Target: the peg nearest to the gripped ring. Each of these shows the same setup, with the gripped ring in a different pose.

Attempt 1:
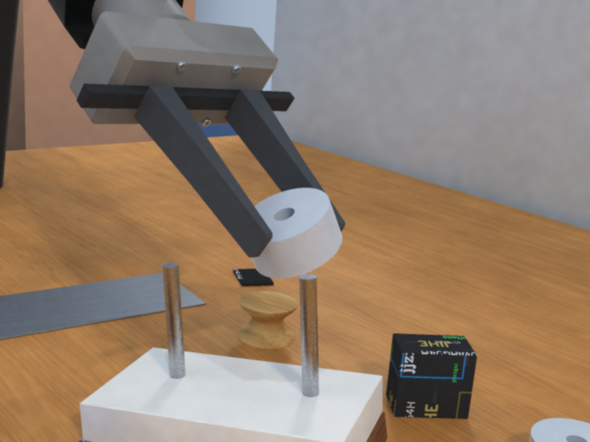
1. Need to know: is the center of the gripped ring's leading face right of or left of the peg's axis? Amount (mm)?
Left, 4.2 mm
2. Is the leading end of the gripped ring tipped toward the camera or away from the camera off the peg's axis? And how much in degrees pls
Away, 17.1 degrees
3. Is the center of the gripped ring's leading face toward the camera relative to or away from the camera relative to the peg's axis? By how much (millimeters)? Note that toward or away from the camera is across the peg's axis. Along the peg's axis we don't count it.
0.0 mm
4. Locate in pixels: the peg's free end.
[308, 277]

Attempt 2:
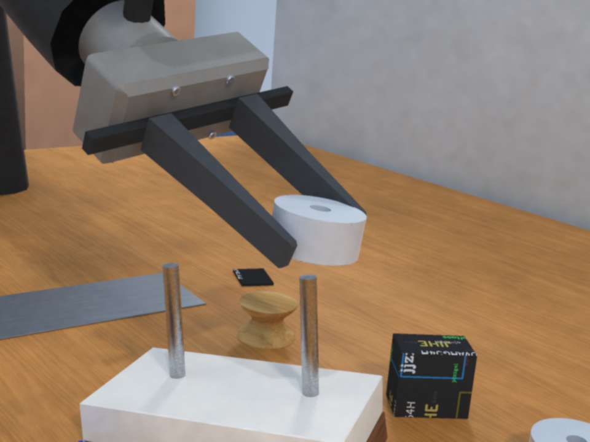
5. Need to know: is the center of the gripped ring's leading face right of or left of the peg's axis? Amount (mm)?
Right, 2.3 mm
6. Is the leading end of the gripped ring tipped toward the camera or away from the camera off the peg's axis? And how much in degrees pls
Away, 1.1 degrees
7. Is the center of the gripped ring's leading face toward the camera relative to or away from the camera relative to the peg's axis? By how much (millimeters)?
Away, 0.9 mm
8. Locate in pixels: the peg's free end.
[308, 277]

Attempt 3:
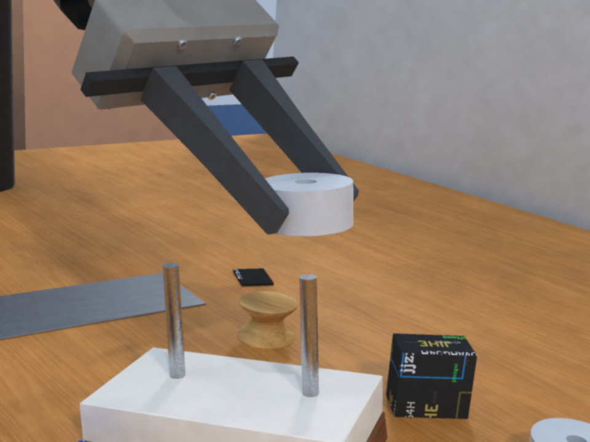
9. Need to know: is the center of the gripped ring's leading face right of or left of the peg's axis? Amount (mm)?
0.0 mm
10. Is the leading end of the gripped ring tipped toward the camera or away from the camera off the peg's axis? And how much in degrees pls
0.0 degrees
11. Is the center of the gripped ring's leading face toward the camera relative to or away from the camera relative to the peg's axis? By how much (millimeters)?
0.0 mm
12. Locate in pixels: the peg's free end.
[308, 277]

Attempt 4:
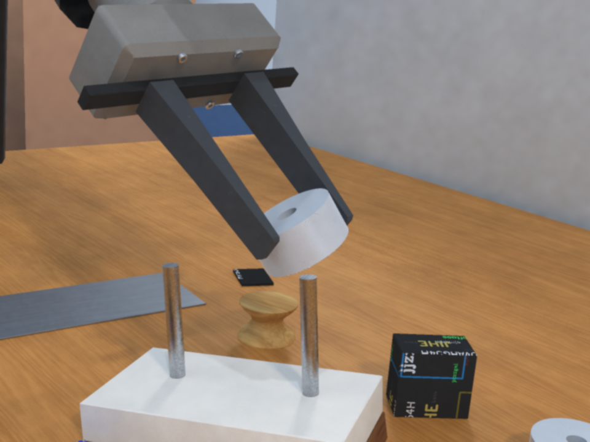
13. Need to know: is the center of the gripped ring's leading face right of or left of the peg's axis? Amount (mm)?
0.0 mm
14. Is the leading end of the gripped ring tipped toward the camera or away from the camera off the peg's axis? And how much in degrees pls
Away, 6.3 degrees
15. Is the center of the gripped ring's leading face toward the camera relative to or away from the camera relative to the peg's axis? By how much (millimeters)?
0.0 mm
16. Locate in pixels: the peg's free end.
[308, 277]
